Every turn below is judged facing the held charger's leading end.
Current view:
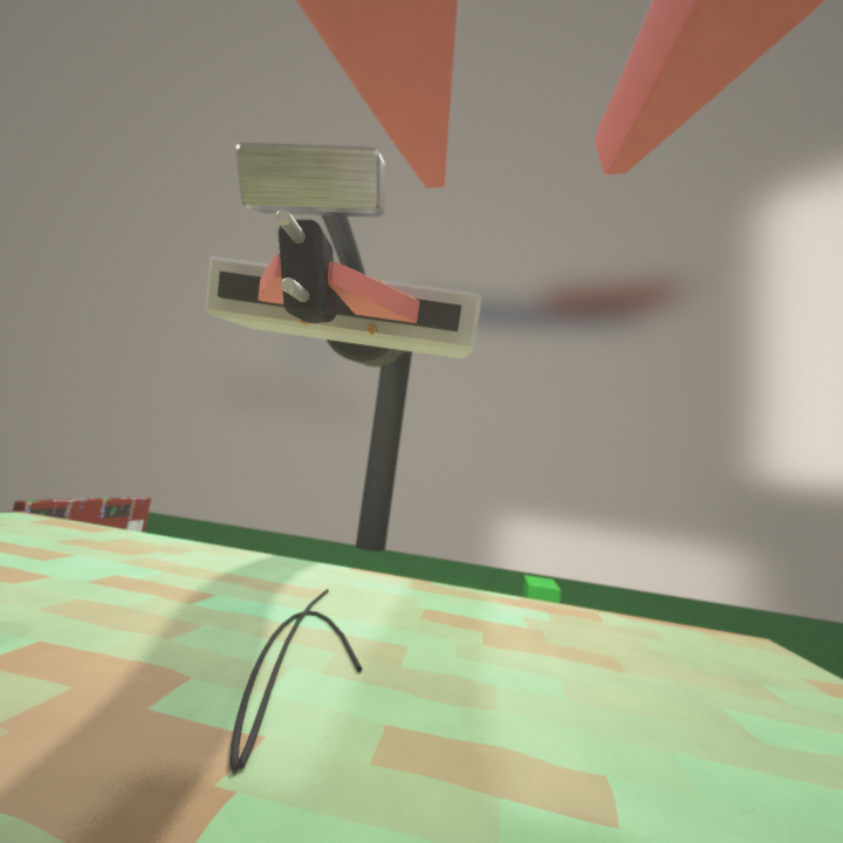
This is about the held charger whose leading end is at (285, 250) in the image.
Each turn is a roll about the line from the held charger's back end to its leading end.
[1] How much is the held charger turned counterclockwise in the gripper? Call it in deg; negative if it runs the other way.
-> 10.1

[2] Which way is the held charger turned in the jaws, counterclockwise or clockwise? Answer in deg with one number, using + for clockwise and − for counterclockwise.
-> -10.1
